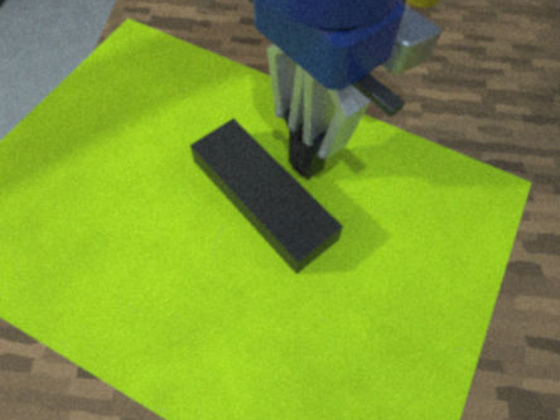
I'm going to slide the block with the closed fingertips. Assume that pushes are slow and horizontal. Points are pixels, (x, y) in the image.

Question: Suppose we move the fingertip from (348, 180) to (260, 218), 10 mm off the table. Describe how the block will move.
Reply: It slides, and turns clockwise by about 35° (seen from above).

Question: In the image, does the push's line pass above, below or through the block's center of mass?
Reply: Below it

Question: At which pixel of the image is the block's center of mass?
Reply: (263, 191)

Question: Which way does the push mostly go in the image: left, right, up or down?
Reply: left
